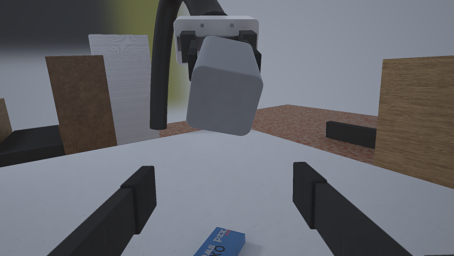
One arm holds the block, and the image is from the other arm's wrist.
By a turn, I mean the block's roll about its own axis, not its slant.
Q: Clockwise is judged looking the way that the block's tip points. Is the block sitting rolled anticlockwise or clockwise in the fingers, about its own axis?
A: anticlockwise
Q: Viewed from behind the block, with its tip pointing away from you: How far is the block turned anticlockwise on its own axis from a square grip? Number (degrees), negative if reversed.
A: 11
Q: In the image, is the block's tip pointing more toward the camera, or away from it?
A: toward
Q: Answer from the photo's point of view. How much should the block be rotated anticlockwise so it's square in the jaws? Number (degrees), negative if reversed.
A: 11
